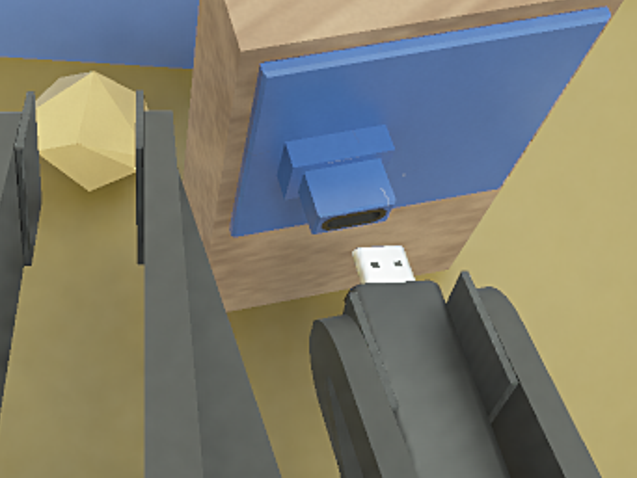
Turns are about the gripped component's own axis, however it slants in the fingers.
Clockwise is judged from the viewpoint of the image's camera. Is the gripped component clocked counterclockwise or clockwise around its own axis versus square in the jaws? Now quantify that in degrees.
clockwise, 10°
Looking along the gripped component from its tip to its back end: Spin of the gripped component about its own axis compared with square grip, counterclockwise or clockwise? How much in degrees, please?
counterclockwise, 10°
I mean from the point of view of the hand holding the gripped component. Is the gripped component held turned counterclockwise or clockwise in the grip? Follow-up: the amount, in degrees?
clockwise, 10°
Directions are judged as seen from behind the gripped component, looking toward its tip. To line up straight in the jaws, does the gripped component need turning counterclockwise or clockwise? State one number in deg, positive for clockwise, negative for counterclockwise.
-10
